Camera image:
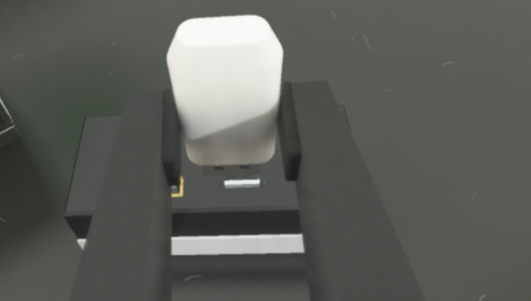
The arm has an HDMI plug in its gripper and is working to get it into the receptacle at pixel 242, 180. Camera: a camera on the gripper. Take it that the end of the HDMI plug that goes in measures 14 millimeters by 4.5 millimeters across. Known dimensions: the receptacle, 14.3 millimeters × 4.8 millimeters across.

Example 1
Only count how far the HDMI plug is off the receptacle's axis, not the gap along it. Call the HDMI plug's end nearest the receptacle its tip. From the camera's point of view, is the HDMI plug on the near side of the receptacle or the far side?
The near side.
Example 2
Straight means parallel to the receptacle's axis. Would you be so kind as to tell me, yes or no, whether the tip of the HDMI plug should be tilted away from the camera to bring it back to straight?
No
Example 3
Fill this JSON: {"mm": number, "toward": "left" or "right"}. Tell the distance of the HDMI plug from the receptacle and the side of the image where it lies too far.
{"mm": 2.8, "toward": "left"}
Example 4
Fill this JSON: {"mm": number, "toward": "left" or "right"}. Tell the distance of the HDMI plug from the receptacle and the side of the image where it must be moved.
{"mm": 2.8, "toward": "right"}
